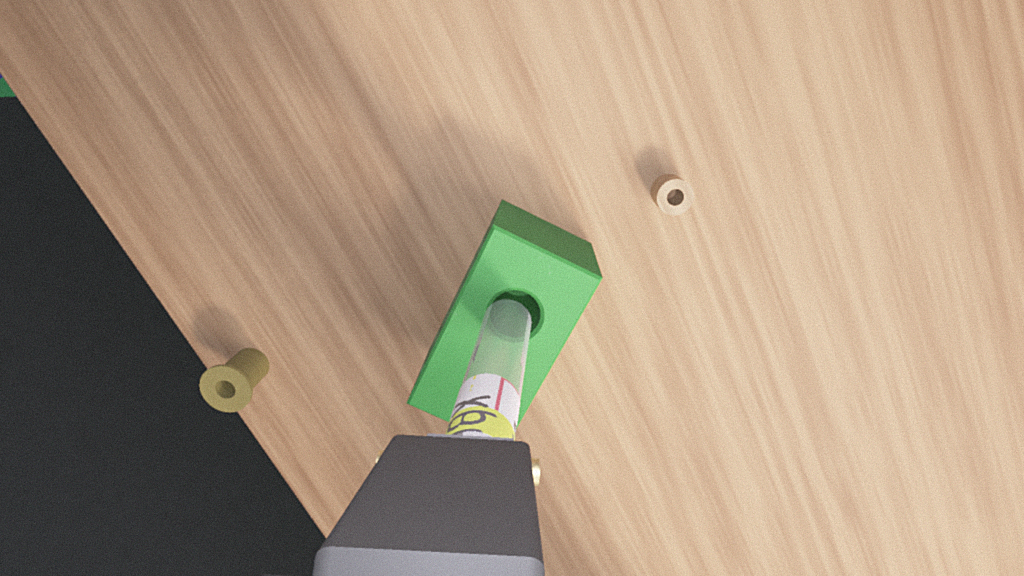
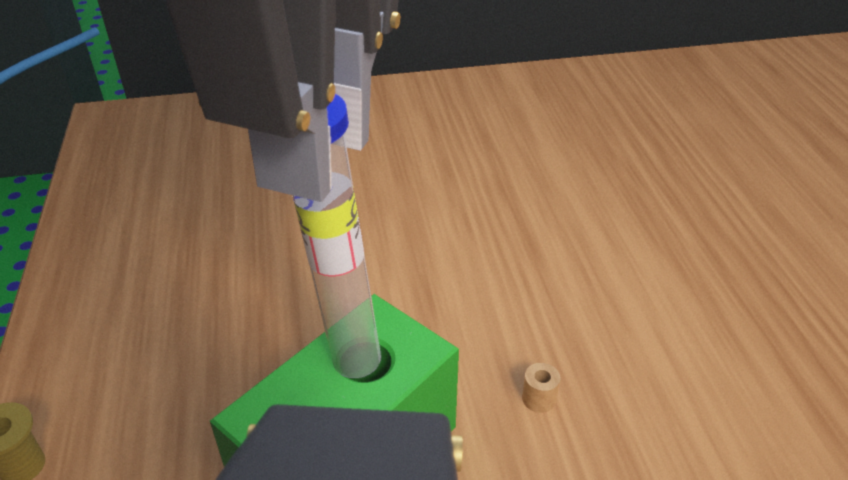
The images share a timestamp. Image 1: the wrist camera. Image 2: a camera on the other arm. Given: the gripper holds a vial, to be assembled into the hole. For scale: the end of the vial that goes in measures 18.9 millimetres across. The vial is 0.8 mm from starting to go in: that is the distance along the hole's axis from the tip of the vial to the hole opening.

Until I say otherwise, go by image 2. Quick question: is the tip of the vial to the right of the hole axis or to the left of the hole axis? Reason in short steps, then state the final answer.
Leading end at [356, 359], hole at [365, 359]
Gap along the axis ≈ 0.8 mm
Pushed straight in, it lands at [357, 361]
Its miss has a component of 8.6 px to the left
Scale that way ≈ 2.58 px/mm
Offset = 8.6 / 2.58 = 3.3 mm
=> left
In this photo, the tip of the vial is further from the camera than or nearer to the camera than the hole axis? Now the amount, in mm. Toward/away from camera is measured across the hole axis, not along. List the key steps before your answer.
Image 2: leading end at [356, 359], hole at [365, 359]
Image 1: leading end at [507, 320], hole at [515, 315]
Let g be the gap along the axis, d the offset away from image 2's camera, and s the offset to the right in image 2
s ≈ -3.4 mm
In image 2 it looks 0.1 mm out along the axis: 0.64 g + 0.77 d + 0.01 s = 0.1
In image 1 it looks 2.2 mm out along the axis: 0.37 g - 0.82 d - 0.44 s = 2.2
Solving: g = 0.8 mm, d = -0.5 mm
=> nearer, 0.5 mm
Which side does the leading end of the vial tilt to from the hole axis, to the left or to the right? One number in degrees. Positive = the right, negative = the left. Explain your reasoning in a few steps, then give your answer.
Leading end at [356, 359]
50 mm back along its center line: [339, 270]
If it were straight, that would be at [348, 266]
The difference has a component of 9.7 px to the left
At about 2.92 px/mm, that's 9.7 / 2.92 = 3.3 mm
Its tail end leans asin(3.3 / 50) = 4° that way, so its leading end points to the right
=> 4
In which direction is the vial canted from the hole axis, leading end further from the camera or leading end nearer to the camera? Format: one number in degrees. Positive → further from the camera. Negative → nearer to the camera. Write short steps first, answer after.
If it were straight, the vial would be seen about 40° from end-on
It's seen about 38° from end-on
Its tail end leans 40 - 38 = 2° nearer to the camera, so its leading end points further from the camera
=> 2
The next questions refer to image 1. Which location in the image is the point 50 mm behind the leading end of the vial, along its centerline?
[491, 388]
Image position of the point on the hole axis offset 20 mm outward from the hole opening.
[512, 335]
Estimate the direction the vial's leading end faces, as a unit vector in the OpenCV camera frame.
[0.09, -0.38, 0.92]
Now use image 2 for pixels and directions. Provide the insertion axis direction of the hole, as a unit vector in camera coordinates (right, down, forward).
[0.00, 0.75, 0.66]
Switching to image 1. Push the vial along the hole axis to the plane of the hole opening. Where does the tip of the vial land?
[507, 319]
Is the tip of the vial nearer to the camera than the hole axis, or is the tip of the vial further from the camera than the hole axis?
further
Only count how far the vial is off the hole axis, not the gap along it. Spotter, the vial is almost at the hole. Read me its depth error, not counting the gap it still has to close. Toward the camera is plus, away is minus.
-2.1 mm
